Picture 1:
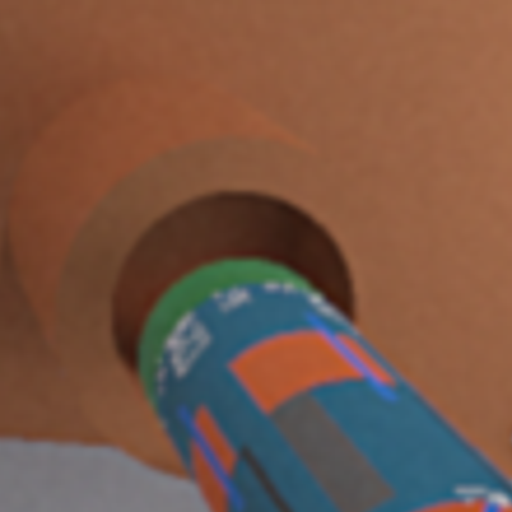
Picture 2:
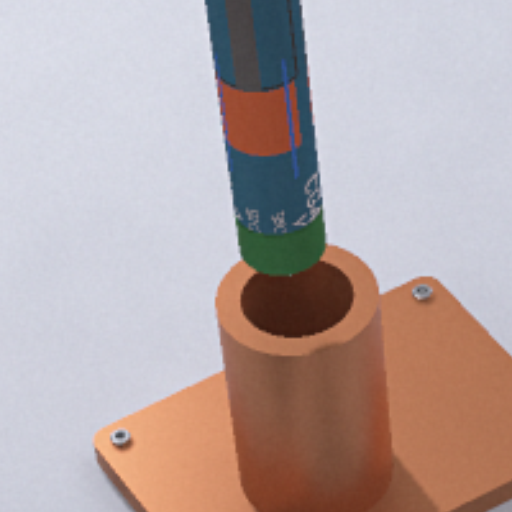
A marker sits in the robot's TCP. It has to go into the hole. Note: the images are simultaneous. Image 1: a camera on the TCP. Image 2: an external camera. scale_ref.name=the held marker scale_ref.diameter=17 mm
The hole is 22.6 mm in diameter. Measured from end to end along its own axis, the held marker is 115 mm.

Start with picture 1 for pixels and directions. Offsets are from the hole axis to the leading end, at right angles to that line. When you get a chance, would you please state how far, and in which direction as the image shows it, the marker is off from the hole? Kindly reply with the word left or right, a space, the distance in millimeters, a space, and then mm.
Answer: left 2.4 mm
